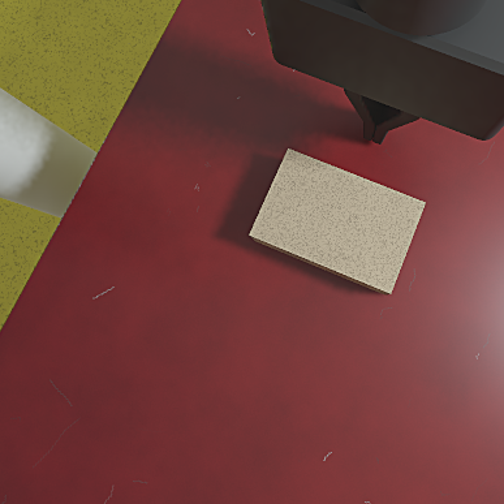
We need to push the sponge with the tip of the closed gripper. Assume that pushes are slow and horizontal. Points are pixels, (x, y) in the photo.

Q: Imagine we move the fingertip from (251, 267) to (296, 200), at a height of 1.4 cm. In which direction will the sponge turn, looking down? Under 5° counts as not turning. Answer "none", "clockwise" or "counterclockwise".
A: clockwise
